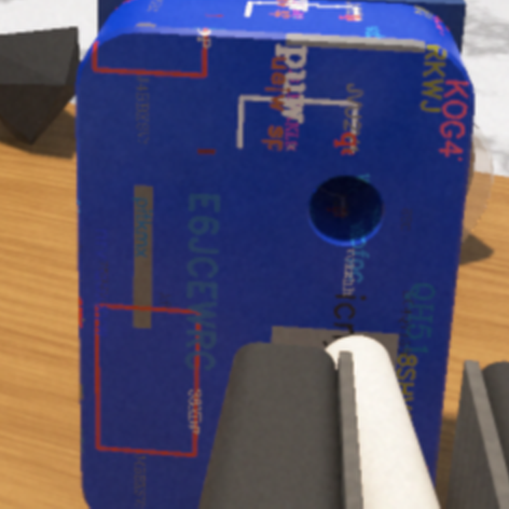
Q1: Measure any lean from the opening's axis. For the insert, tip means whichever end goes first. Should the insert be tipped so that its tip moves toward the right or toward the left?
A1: Its tip should move toward the right.

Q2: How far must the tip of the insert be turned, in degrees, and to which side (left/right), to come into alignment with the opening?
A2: 7 degrees, right

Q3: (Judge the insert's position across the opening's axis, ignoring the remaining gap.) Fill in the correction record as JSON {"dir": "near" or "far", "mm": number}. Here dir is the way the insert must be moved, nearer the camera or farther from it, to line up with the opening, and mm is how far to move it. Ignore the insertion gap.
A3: {"dir": "near", "mm": 1}

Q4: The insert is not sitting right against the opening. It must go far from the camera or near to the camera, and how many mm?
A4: Near to the camera, by 1 mm.

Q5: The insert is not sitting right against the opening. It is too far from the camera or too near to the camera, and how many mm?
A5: Too far from the camera, by 1 mm.
